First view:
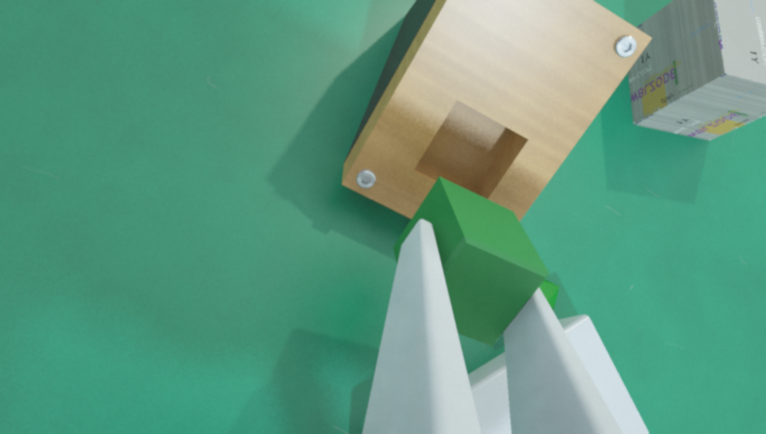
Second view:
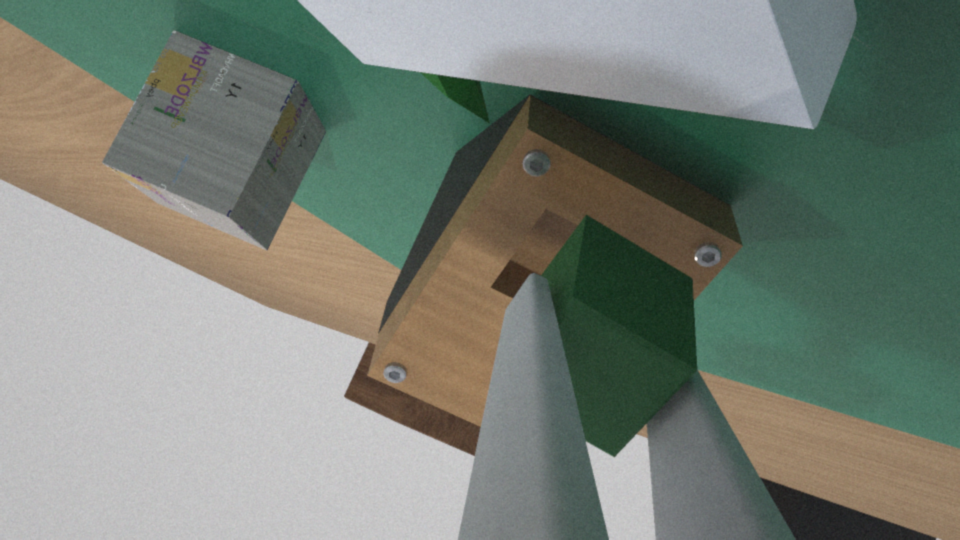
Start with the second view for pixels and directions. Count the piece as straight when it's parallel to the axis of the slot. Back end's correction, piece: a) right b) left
a
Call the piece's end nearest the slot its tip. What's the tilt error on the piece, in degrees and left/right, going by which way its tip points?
5° right
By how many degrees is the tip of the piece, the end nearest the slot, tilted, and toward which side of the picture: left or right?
5° to the right
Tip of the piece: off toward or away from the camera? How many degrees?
Away, 4°
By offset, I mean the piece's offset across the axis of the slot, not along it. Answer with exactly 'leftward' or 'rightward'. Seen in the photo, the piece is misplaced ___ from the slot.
rightward
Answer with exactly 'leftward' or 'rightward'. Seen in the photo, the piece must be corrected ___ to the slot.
leftward
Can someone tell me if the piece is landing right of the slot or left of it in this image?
It's landing right of it.
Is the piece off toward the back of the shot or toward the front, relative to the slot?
Toward the front
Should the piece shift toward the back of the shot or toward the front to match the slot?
Toward the back
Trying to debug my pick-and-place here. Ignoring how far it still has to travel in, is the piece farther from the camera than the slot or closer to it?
Closer
